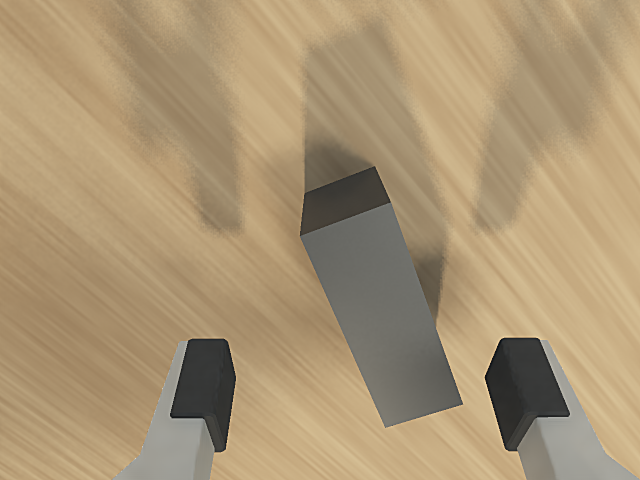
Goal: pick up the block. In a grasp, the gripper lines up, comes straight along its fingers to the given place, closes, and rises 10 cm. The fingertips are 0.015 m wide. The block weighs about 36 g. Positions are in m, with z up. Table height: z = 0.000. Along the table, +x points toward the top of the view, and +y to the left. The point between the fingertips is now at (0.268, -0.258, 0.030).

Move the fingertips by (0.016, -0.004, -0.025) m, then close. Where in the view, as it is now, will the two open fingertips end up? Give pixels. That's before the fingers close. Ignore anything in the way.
(256, 259) and (483, 258)

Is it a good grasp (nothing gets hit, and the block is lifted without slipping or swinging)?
Yes
